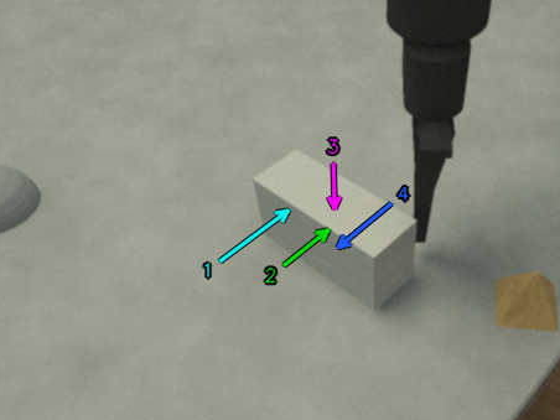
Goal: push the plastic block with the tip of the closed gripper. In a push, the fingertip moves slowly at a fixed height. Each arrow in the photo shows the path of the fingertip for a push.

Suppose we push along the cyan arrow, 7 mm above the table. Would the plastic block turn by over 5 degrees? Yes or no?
Yes
